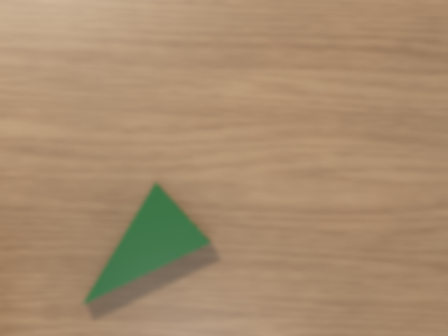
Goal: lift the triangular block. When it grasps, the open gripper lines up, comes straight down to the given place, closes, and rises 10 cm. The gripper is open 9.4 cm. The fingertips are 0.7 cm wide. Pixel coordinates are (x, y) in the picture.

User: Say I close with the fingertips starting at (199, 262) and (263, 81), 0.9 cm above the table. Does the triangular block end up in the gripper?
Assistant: No
